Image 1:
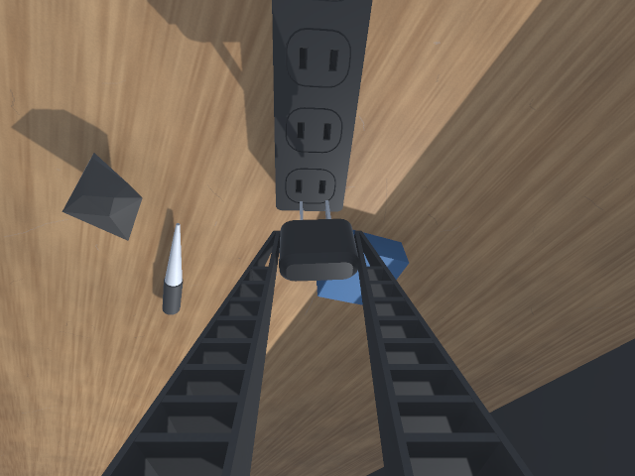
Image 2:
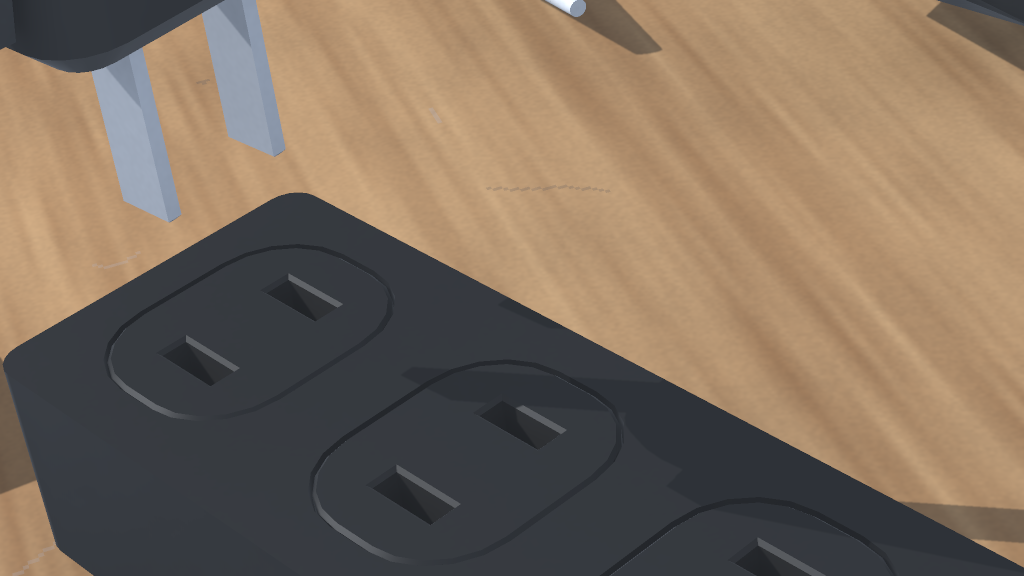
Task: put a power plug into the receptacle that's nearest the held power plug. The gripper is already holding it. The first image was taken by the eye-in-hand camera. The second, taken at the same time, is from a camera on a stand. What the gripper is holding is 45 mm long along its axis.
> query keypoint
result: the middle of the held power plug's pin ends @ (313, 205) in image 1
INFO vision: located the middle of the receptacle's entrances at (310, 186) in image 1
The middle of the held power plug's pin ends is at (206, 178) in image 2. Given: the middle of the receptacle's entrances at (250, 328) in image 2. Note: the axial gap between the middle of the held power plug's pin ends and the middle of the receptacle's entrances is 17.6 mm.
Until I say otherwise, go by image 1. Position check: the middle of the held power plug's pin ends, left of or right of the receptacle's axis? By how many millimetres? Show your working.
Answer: Tip at (313, 205), receptacle at (310, 186)
Gap along the axis ≈ 17.6 mm
Pushed straight in, it lands at (312, 186)
Its miss has a component of 1.9 px right
Scale that way ≈ 1.86 px/mm
Offset = 1.9 / 1.86 = 1.0 mm
=> Right, 1.0 mm
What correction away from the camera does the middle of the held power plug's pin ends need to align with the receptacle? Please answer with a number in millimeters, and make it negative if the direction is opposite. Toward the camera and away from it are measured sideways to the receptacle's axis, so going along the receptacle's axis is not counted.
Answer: -0.2
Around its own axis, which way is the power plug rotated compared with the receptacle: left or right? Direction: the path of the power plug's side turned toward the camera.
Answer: Left
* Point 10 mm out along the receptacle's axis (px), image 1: (311, 197)
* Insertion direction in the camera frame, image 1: [-0.06, -0.65, 0.76]
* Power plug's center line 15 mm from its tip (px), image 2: (173, 34)
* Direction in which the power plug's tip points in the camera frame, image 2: [0.12, 0.81, 0.58]
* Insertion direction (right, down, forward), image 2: [0.12, 0.81, 0.58]
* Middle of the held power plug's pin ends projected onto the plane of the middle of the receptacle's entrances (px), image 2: (241, 333)
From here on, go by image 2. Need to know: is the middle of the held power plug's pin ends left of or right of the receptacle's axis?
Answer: Left
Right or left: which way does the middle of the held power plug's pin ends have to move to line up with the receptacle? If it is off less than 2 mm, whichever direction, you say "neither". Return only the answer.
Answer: neither
